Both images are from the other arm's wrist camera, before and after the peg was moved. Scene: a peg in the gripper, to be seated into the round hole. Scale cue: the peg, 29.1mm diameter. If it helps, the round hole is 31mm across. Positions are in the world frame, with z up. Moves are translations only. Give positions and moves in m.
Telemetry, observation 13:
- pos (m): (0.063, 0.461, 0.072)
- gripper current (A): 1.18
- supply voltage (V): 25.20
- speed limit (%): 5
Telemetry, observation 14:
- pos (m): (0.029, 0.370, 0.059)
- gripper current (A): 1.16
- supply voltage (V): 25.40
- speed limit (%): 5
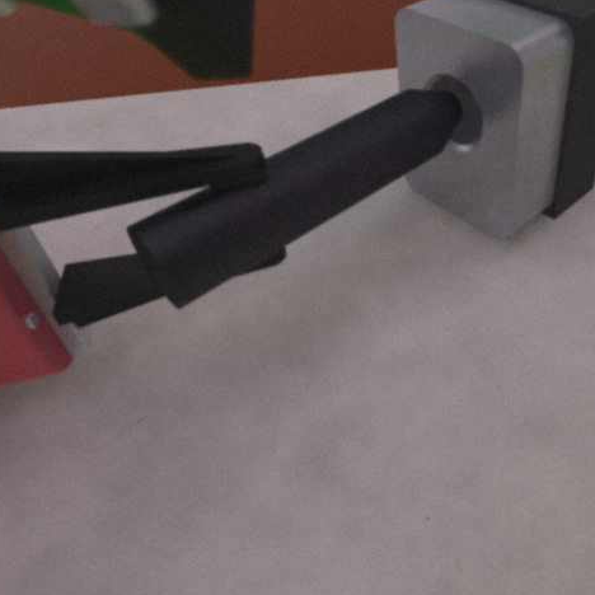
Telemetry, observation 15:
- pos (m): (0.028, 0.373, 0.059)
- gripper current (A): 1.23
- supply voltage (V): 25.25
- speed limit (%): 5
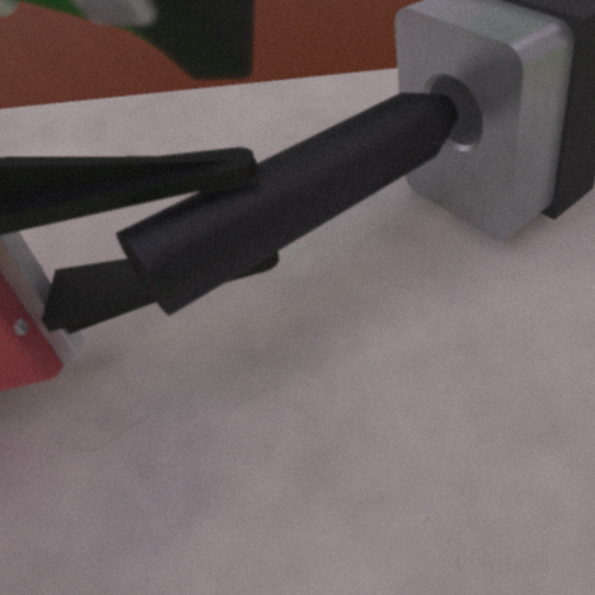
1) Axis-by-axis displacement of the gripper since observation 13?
(-0.035, -0.088, -0.013)

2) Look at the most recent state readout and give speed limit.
5%
